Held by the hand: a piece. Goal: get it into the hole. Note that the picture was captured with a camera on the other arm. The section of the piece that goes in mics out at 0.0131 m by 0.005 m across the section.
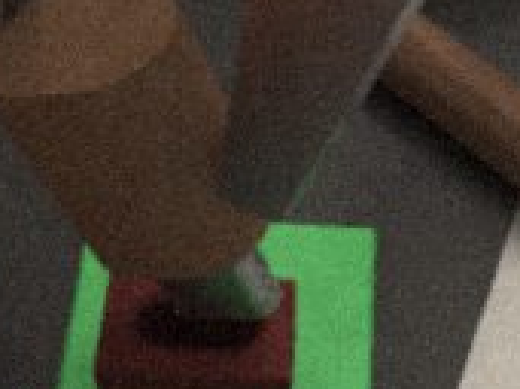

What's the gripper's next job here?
Tilt the piece's back end 18 degrees right and 11 degrees toward the camera, pivoting on its tip. Turn it 10 degrees counterclockwise, as seen from its back end. Shift the piece 3.7 mm left. Then guide it straight in.

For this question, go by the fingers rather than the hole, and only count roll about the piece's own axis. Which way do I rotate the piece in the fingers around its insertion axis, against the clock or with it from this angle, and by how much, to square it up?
With the clock, 17°

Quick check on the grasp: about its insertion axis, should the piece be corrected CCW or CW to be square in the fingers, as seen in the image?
CW
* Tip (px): [228, 301]
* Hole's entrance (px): [197, 322]
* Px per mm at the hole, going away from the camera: 7.6
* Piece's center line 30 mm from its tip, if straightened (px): [214, 126]
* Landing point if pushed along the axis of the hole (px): [229, 317]
